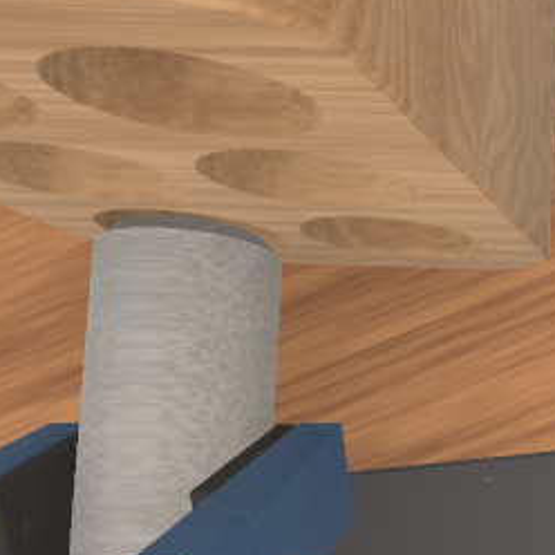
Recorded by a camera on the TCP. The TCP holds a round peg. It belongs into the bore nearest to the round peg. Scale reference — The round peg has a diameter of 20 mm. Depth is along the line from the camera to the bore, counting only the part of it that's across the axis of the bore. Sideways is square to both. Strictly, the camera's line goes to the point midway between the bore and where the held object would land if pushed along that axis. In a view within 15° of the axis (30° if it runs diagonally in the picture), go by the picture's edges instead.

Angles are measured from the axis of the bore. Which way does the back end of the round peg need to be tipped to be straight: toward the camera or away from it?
The back end needs to be tipped away from the camera.
